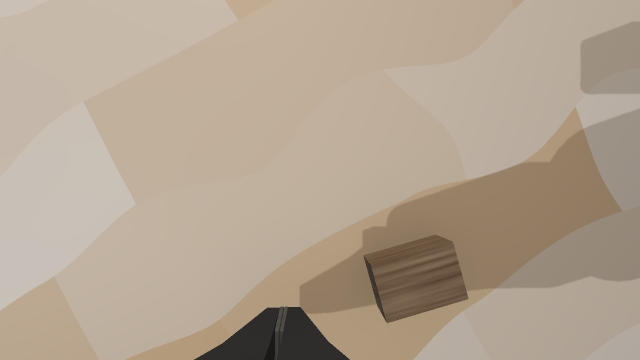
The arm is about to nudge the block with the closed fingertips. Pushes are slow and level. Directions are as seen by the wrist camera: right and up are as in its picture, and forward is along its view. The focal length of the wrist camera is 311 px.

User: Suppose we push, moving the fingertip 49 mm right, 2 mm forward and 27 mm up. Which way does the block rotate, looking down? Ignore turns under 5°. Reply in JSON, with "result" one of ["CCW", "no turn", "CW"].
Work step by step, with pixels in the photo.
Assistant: The push goes from (284, 321) to (399, 256).
In the photo, it goes mostly right.
The center of mass is at (412, 275). Projected to the push's height, it's at (416, 278).
The push's line passes above the center of mass.
Pushing right, above the center of mass, turns it clockwise.
Answer: {"result": "CW"}

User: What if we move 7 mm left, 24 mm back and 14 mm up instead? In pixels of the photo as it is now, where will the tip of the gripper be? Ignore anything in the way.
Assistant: (256, 311)
